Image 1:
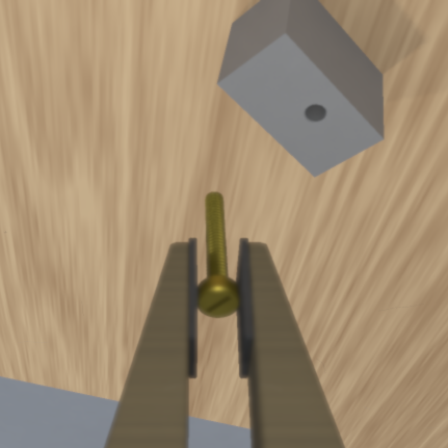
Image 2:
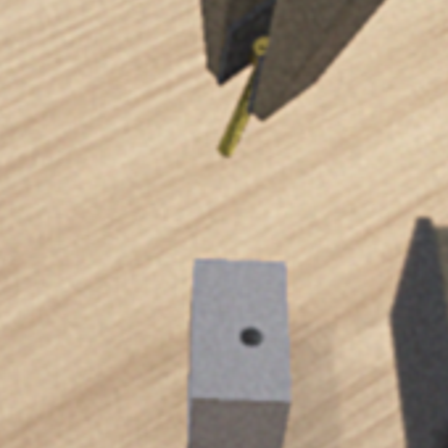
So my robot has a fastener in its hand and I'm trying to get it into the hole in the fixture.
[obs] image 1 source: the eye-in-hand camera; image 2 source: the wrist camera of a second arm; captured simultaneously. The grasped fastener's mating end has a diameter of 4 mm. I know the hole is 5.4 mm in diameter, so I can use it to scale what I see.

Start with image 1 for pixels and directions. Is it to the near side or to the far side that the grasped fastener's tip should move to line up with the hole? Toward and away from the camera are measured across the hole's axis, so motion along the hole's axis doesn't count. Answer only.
Far side

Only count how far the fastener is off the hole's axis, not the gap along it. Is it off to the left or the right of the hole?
left

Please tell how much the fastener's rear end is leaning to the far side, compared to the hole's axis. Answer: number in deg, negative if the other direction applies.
-10

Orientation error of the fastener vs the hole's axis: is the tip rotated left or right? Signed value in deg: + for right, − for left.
-9

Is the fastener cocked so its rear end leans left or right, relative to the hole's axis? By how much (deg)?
9° right

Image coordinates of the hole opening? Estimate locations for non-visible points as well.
[315, 113]

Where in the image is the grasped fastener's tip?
[214, 198]

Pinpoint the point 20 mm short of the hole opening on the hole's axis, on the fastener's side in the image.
[311, 166]

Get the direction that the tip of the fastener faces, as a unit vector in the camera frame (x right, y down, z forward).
[0.00, -0.65, 0.76]

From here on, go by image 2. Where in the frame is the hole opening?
[251, 336]

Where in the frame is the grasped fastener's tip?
[224, 151]

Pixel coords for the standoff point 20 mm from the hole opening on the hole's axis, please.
[258, 284]

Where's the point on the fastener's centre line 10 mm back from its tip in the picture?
[238, 120]

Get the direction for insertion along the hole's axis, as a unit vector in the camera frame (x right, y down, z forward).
[-0.01, 0.62, 0.78]

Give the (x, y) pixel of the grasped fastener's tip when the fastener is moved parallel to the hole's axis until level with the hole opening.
[214, 268]

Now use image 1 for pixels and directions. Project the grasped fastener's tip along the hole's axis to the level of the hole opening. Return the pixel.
[239, 81]

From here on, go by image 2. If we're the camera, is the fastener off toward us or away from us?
away from us

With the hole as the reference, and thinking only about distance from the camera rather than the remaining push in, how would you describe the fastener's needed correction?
Closer to the camera
